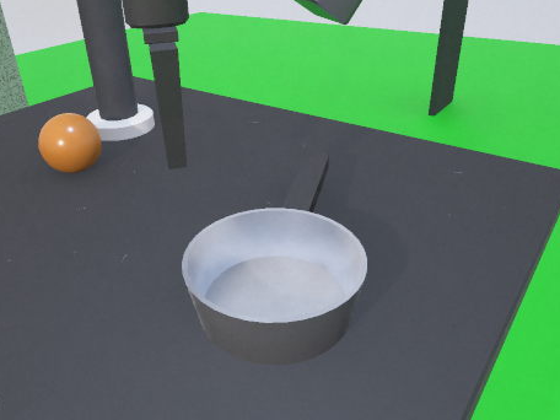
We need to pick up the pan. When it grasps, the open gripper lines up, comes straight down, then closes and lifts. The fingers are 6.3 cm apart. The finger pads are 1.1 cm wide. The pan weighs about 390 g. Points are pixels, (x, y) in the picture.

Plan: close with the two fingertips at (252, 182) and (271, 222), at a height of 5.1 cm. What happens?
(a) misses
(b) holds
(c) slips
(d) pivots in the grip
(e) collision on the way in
a
